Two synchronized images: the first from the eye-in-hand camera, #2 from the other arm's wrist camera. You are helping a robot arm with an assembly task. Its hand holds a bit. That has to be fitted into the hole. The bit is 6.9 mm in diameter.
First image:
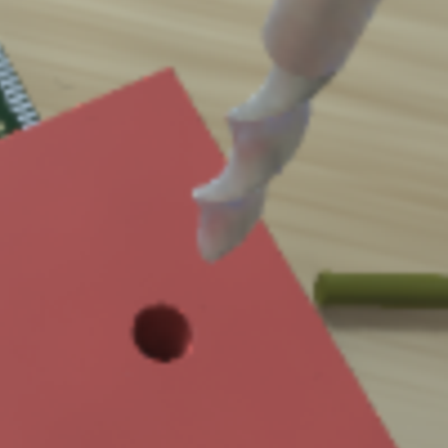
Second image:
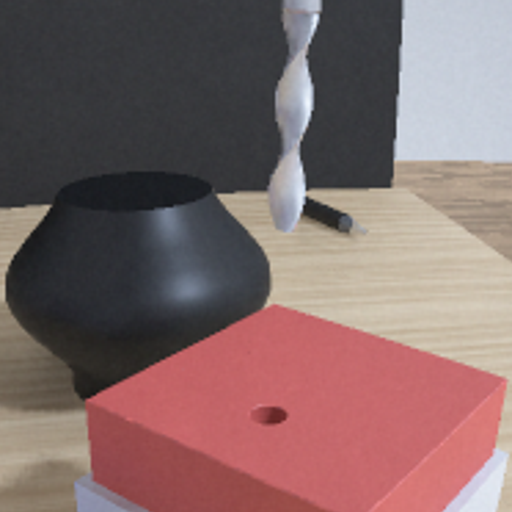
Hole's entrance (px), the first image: [162, 333]
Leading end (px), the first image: [213, 231]
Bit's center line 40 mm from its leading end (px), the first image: [306, 39]
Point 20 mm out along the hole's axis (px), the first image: [199, 278]
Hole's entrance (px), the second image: [268, 414]
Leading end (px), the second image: [283, 228]
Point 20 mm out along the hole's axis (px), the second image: [271, 324]
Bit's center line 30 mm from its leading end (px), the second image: [296, 67]
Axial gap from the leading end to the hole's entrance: 38.4 mm
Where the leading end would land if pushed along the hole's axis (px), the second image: [277, 407]
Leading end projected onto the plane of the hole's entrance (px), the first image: [140, 344]

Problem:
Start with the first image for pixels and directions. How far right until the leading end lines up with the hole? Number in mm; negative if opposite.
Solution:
+3.0

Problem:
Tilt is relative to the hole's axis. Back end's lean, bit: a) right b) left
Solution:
b

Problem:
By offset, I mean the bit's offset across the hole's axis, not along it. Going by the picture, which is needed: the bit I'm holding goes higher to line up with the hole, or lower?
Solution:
higher

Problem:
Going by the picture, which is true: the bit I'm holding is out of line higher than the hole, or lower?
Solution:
lower

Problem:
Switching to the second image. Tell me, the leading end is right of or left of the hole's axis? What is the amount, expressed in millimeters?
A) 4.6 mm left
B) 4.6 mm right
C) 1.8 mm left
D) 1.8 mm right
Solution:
D

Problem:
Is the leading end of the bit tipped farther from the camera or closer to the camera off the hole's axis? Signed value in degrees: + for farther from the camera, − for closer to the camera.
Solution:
-2.3

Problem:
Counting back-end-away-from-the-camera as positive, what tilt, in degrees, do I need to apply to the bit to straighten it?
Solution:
-2.3 degrees
